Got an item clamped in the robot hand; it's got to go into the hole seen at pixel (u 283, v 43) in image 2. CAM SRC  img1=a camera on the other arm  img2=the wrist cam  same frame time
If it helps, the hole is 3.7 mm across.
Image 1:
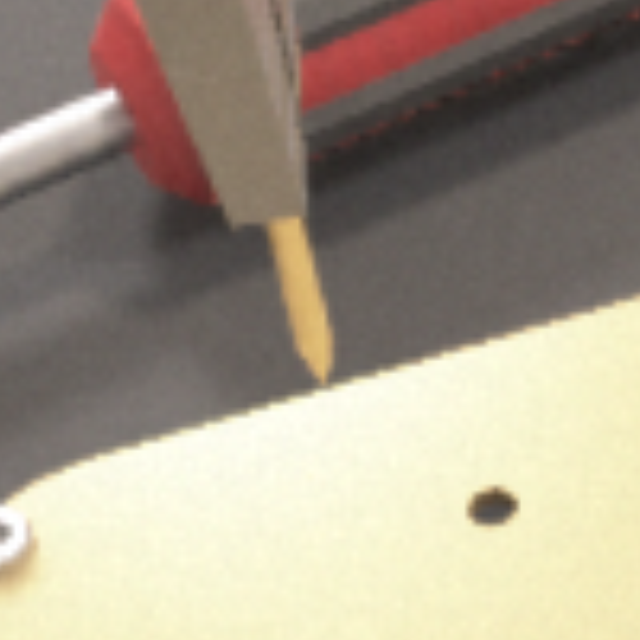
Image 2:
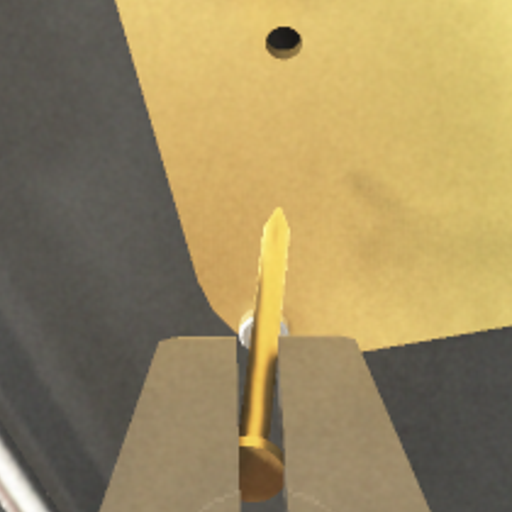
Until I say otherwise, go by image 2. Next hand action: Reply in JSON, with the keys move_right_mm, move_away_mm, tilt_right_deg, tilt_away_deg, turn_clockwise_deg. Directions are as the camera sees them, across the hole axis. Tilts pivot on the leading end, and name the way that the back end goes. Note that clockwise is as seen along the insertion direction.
{"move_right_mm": 0.7, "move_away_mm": -9.1, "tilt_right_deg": 4, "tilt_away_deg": 0, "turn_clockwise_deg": 0}
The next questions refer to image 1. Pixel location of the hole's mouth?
[492, 507]
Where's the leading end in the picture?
[323, 379]
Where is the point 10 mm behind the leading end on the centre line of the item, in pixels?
[295, 269]
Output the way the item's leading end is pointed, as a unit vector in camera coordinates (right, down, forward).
[0.03, 0.63, 0.78]
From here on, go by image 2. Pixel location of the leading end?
[279, 208]
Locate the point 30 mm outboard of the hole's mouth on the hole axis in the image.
[287, 224]
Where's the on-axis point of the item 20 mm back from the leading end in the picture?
[263, 354]
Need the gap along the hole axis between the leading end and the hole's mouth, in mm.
14.7
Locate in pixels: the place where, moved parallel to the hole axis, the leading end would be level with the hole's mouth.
[278, 123]
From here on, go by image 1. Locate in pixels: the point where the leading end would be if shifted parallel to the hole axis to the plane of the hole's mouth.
[362, 518]
